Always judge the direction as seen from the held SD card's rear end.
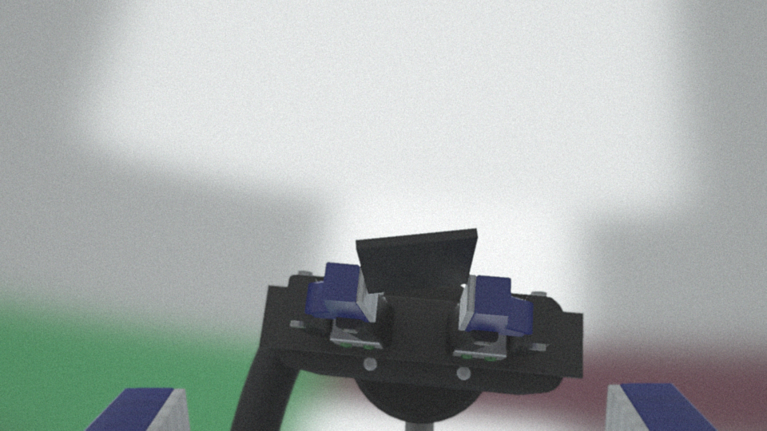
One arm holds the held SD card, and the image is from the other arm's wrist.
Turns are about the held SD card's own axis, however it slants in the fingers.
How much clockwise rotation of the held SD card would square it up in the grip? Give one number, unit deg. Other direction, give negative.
-11
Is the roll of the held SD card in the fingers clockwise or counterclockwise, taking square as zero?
clockwise
